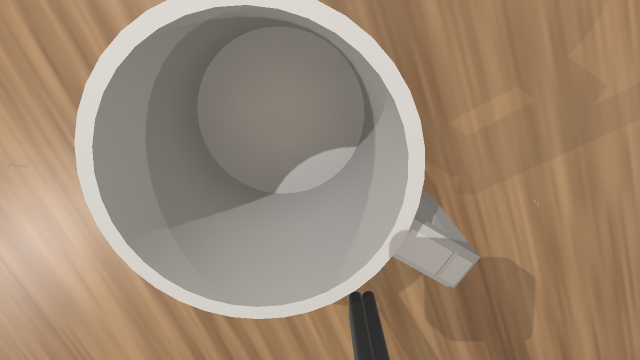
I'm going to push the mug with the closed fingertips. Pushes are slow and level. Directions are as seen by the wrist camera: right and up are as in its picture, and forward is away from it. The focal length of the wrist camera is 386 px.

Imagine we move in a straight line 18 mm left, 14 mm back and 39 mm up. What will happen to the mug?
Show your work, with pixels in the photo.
The push goes from (361, 304) to (304, 186).
In the photo, it goes mostly up.
The center of mass is at (290, 141). Projected to the push's height, it's at (287, 152).
The push's line passes through the center of mass.
Pushing up, through the center of mass, slides it with almost no turn.
Answer: It slides along with almost no turn.

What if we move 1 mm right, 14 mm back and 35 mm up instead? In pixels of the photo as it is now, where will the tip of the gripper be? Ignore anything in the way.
(368, 200)

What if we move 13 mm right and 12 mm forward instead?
(392, 293)

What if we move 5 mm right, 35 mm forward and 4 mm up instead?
(364, 267)

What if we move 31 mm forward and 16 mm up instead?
(353, 241)
